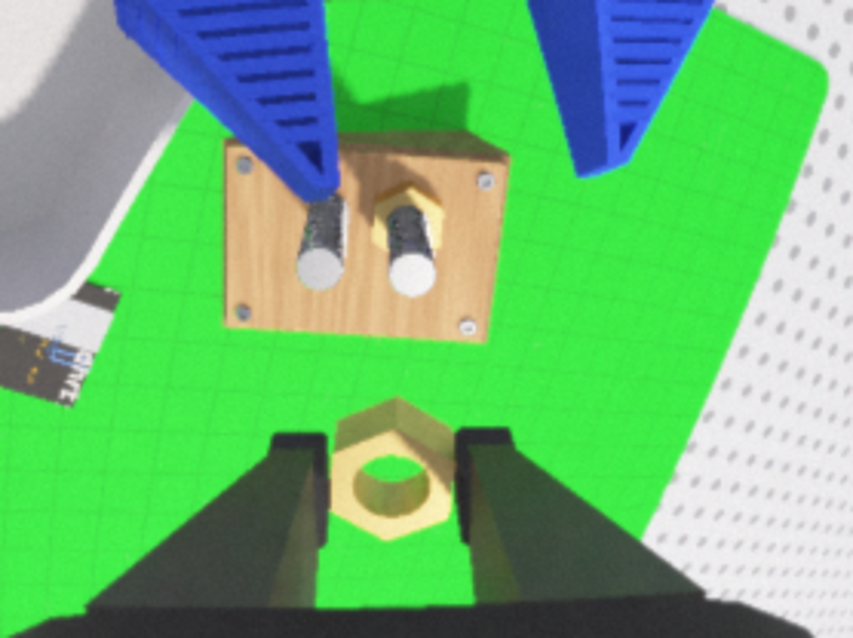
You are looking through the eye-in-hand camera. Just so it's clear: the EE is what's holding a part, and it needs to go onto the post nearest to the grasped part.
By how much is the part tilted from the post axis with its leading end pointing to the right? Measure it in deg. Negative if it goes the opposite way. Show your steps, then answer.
Leading end at (392, 451)
10 mm back along its center line: (391, 486)
If it were straight, that would be at (393, 485)
The difference has a component of 1.6 px to the left
At about 6.29 px/mm, that's 1.6 / 6.29 = 0.3 mm
Its rear end leans asin(0.3 / 10) = 2° that way, so its leading end points to the right
Final answer: 2

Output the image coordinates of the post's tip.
(412, 275)

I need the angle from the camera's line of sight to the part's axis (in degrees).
34°

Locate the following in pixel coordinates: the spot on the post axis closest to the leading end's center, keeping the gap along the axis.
(428, 448)

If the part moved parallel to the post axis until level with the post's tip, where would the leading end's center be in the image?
(387, 276)

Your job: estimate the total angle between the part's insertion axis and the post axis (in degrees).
2°
